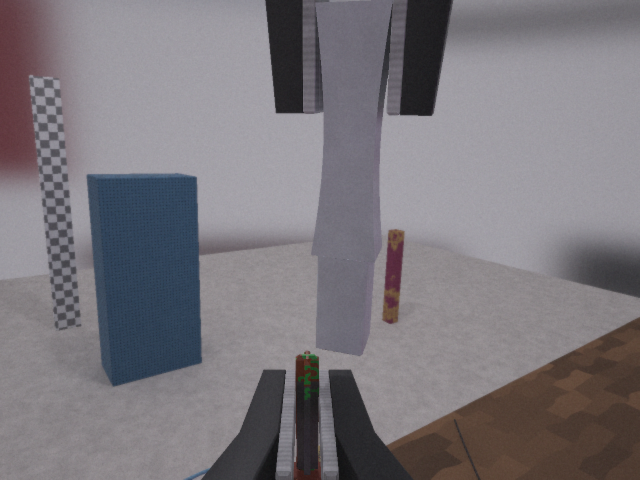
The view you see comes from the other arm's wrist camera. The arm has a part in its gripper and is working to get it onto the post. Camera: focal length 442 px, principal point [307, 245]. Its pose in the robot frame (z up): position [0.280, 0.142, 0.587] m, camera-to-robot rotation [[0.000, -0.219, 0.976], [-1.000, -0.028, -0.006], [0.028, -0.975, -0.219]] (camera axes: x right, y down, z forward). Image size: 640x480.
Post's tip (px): [307, 354]
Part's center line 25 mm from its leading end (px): [348, 238]
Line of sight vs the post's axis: 57°
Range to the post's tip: 10.1 cm
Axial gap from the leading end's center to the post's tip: 0.2 mm
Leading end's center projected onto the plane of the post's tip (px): [343, 341]

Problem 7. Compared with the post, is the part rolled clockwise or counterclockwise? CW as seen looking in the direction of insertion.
Clockwise

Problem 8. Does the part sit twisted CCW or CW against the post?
It sits twisted 17° CW.

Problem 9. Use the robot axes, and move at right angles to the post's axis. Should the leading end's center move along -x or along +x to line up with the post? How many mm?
5.3 mm -x

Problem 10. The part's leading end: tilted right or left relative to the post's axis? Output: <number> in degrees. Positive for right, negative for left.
-1

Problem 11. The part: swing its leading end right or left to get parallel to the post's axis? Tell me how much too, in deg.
1° right

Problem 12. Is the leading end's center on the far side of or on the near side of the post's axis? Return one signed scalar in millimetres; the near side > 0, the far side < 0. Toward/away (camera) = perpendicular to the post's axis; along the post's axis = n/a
-5.8

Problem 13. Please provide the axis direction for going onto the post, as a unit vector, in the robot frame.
[0.12, -0.03, -0.99]

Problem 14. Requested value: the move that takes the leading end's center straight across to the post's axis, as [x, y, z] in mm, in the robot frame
[-5.3, 8.4, -0.9]

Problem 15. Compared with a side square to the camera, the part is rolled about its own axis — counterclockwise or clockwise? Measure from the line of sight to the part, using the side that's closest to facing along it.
Clockwise

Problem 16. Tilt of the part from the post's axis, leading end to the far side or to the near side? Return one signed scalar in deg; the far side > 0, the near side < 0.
0
